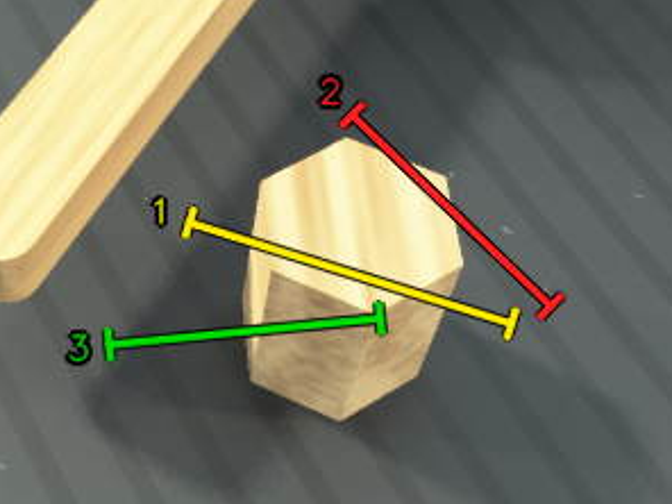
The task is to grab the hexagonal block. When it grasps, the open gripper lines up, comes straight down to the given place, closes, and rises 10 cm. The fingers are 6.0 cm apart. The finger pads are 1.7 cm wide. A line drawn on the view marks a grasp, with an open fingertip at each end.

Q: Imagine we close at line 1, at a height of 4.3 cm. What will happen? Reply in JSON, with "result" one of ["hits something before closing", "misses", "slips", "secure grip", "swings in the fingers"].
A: {"result": "misses"}
